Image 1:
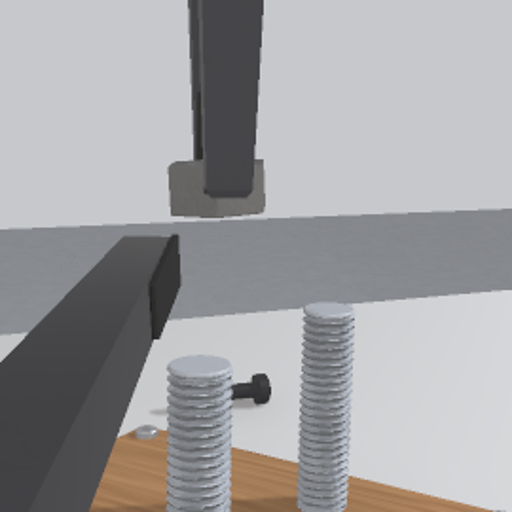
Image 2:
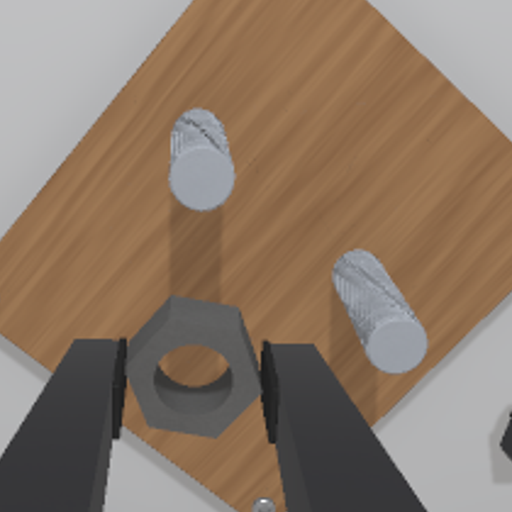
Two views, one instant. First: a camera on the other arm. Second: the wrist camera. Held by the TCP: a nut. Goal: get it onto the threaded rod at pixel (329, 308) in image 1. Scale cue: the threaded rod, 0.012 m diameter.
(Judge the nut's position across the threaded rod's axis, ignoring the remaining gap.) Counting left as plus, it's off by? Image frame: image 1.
24 mm
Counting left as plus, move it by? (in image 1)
-24 mm
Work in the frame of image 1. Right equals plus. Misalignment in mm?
-24 mm
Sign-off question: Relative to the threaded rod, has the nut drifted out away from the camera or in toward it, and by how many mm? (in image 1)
In toward the camera, 3 mm
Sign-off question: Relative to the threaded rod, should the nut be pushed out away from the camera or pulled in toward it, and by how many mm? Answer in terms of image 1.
Out away from the camera, 3 mm
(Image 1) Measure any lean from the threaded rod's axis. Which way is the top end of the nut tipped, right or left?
It's tipped left.
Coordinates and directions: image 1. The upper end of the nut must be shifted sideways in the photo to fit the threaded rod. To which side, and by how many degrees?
Right, 4°
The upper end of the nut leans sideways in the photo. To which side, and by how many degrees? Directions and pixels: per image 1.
Left, 4°
